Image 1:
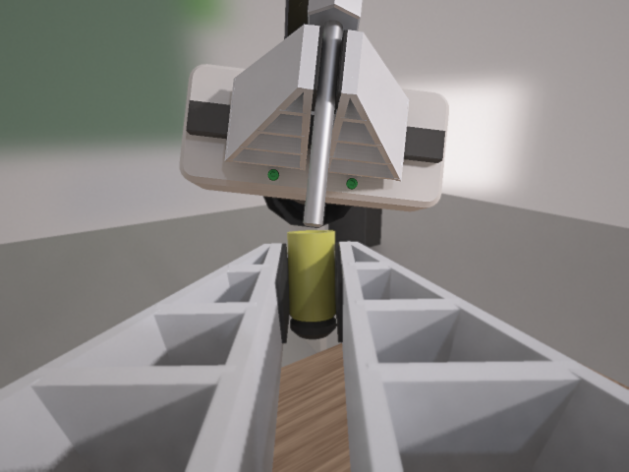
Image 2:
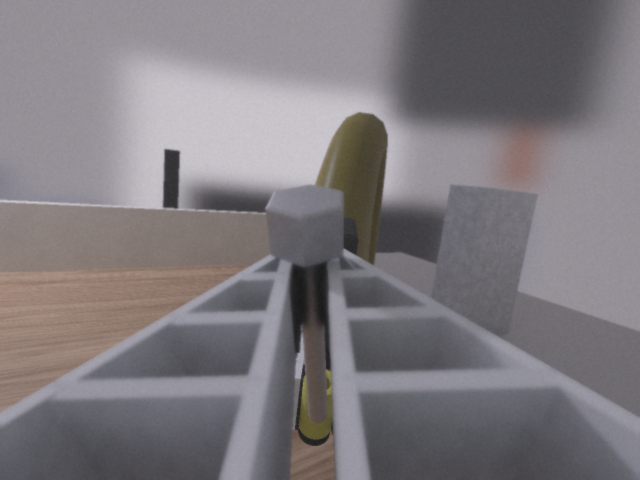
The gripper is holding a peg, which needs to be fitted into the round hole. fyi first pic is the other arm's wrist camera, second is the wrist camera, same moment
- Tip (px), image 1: (312, 226)
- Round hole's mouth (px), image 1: (310, 231)
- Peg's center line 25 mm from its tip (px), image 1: (322, 134)
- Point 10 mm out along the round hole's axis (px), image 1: (309, 187)
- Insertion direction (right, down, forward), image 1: [0.03, 1.00, 0.09]
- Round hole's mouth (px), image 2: (320, 381)
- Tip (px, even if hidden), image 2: (318, 415)
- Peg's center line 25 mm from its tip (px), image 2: (314, 352)
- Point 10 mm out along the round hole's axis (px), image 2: (324, 356)
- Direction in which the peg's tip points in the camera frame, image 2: [0.03, 0.87, 0.49]
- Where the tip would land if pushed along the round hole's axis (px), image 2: (317, 416)
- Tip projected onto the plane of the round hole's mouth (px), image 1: (312, 228)

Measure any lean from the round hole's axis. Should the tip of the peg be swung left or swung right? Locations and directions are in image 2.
It should be swung left.

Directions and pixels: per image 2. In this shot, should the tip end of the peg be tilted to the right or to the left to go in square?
It should be tilted to the left.

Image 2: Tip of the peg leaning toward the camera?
No

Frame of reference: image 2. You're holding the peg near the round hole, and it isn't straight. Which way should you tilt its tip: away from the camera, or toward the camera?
toward

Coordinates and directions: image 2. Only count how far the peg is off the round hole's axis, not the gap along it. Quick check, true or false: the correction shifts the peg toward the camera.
False

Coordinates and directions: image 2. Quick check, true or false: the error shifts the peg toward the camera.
True
